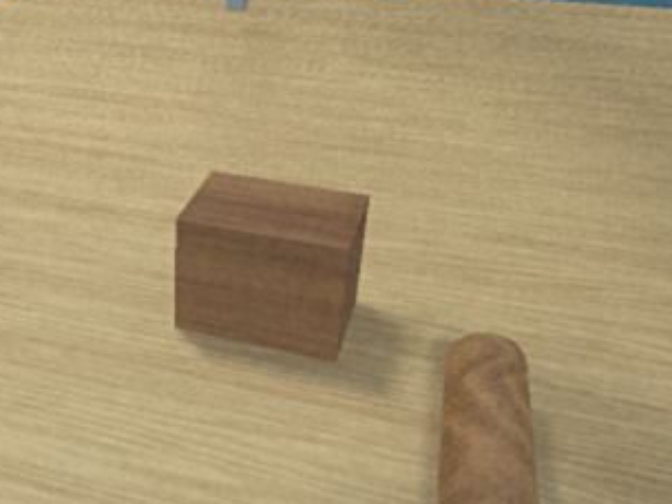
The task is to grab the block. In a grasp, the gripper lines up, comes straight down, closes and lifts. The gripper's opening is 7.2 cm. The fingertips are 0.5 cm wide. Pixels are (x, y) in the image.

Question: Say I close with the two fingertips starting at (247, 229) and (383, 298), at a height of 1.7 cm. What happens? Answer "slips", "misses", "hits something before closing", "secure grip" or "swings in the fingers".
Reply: slips
